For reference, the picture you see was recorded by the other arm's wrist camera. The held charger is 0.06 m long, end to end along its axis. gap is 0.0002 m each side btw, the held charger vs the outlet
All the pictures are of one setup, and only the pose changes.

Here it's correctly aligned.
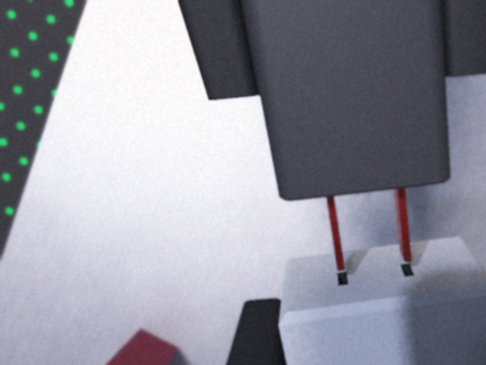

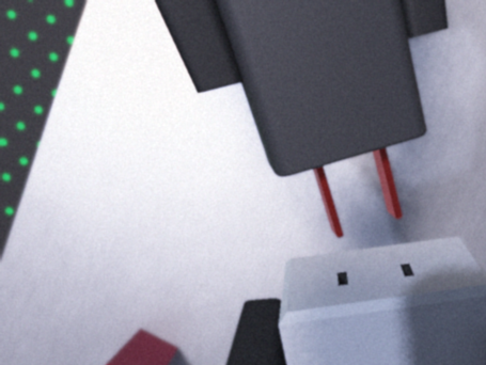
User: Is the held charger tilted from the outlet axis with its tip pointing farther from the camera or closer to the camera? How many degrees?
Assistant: 0 deg
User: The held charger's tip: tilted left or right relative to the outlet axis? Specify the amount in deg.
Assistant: Right, 8 deg
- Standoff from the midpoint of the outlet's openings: 6.5 mm

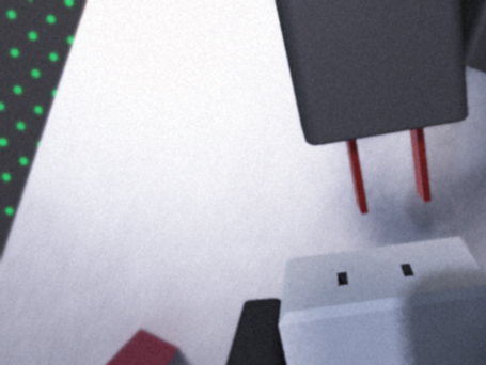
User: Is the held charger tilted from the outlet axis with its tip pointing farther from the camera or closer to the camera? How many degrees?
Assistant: Farther, 3 deg
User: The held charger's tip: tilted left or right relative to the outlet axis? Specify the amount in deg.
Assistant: Right, 2 deg
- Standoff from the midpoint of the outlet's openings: 11.0 mm

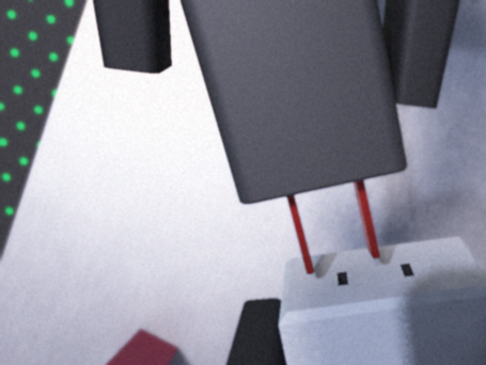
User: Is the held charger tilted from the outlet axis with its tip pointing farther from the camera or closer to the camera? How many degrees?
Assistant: Closer, 5 deg
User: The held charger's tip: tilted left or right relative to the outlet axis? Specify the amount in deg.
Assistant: Right, 5 deg
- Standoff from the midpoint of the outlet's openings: 3.0 mm

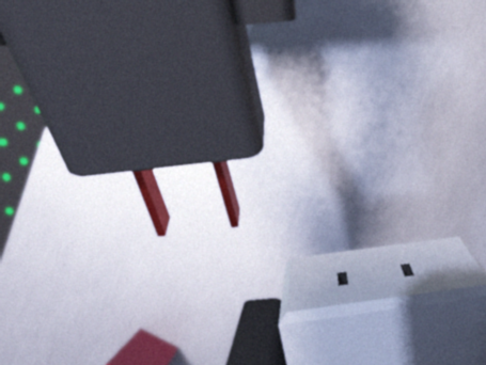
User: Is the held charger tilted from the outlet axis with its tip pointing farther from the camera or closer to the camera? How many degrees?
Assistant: Farther, 15 deg
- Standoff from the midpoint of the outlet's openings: 13.5 mm

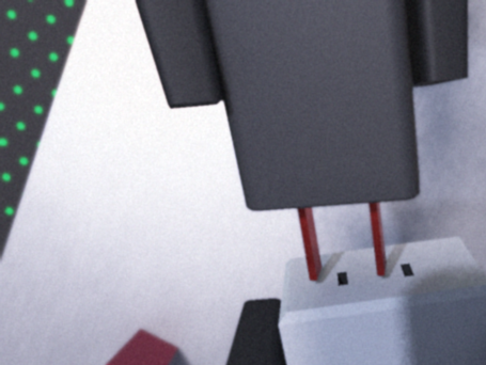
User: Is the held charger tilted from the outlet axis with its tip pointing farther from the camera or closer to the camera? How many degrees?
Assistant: 0 deg
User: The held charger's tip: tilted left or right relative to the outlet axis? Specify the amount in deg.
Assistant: 0 deg
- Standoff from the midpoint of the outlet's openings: 1.5 mm

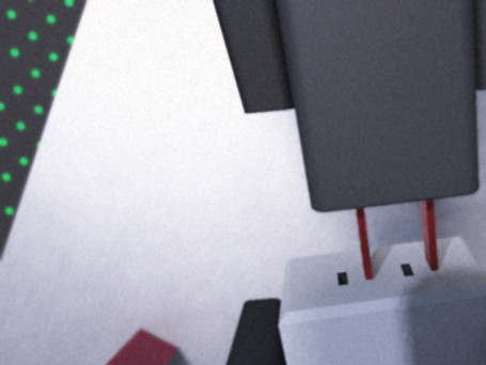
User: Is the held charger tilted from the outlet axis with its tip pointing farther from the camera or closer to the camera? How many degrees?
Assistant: 0 deg
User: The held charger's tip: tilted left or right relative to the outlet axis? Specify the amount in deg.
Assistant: 0 deg
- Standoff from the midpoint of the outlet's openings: 0.2 mm
